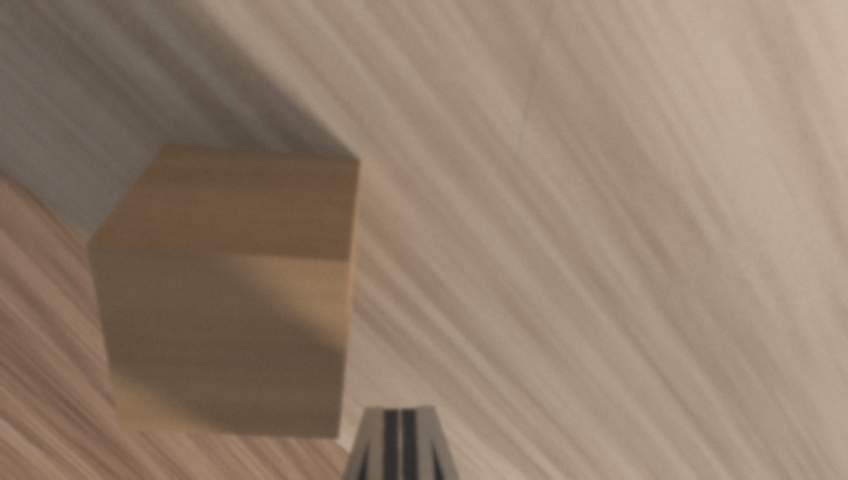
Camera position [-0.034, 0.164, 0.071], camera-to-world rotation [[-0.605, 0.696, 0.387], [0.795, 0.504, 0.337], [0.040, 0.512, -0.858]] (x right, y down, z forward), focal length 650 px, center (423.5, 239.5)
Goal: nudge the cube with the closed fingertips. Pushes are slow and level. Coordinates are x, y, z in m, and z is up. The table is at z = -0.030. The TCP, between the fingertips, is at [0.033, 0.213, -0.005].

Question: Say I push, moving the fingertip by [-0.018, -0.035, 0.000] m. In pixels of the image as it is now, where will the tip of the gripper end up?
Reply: [268, 259]

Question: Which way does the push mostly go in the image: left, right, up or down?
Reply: up

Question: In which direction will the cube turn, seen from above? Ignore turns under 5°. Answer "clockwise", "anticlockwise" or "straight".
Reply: anticlockwise
